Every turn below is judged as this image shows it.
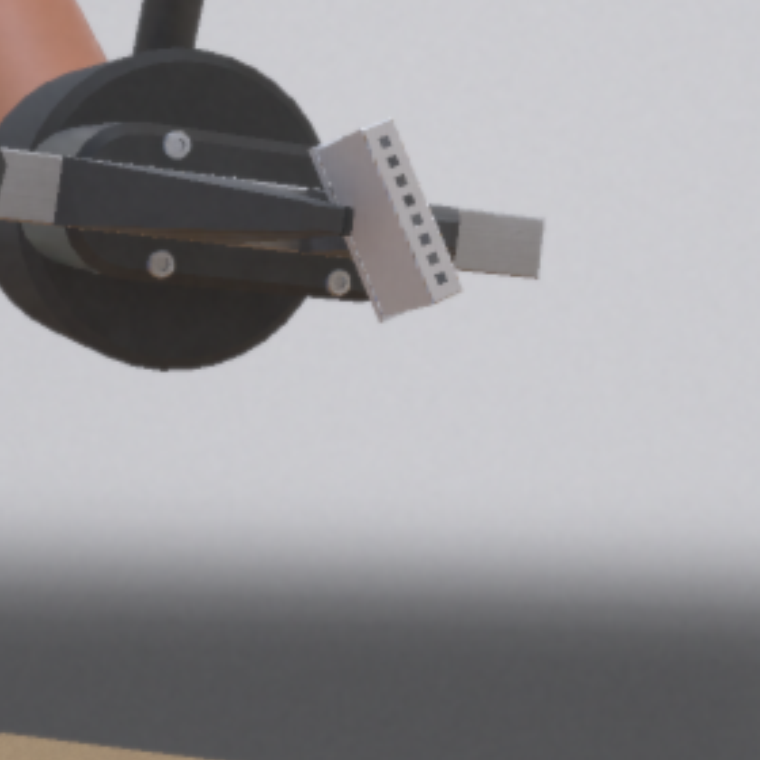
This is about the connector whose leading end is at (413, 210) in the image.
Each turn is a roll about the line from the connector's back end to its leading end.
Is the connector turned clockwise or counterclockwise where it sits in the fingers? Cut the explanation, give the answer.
Counterclockwise
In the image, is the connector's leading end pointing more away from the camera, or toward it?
Toward
